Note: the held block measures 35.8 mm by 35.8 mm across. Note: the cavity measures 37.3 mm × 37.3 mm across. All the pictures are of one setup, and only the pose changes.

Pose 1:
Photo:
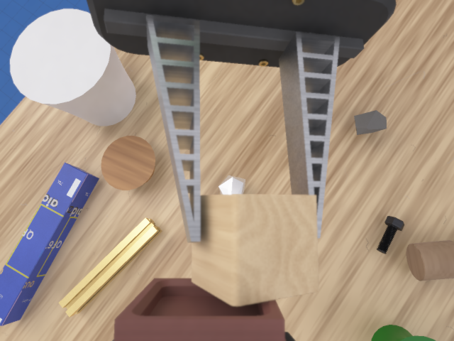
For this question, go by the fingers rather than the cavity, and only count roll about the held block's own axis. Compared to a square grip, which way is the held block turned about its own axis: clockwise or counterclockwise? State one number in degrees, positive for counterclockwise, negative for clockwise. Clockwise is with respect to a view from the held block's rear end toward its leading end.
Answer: 16
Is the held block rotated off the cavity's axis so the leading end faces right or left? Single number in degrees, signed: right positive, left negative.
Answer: 0

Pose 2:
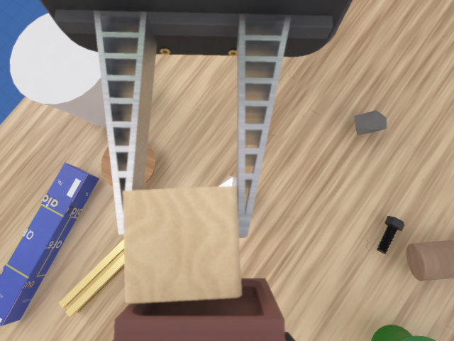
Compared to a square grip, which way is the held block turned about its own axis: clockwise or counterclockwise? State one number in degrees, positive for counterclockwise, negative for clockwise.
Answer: 0
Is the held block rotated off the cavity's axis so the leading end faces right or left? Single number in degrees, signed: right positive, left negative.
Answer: 3

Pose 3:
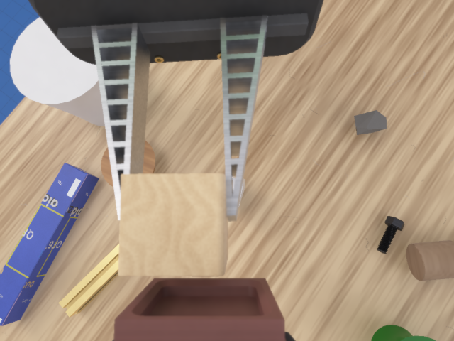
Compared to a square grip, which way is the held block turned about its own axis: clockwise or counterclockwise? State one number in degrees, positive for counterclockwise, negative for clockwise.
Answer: 0
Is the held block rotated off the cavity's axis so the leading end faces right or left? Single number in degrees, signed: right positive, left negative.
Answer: 0

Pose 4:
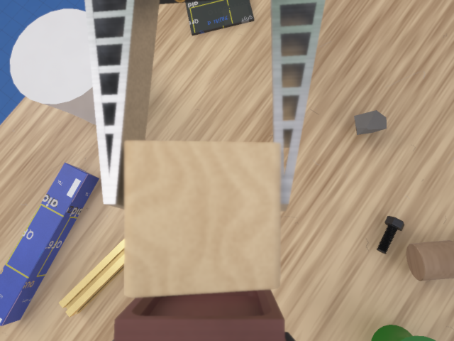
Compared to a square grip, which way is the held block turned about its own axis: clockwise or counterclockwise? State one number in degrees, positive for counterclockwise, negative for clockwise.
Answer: 16
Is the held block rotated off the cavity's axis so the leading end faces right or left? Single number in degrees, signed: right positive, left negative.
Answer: 0

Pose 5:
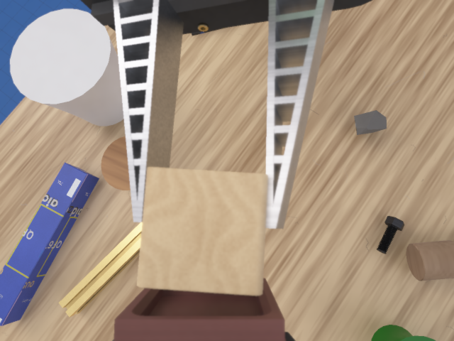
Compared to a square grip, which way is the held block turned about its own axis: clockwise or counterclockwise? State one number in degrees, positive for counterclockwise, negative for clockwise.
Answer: 17
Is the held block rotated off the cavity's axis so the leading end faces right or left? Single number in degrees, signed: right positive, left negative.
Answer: -4

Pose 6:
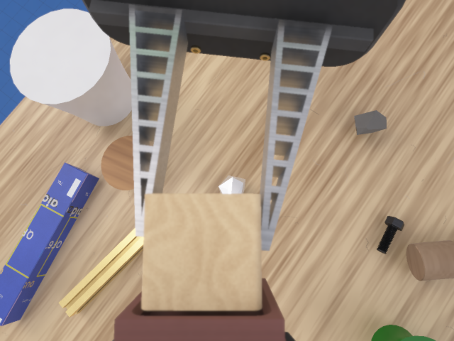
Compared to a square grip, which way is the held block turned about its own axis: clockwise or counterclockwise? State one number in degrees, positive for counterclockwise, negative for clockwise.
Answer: 0
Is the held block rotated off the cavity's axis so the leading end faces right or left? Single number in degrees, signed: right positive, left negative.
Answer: 0
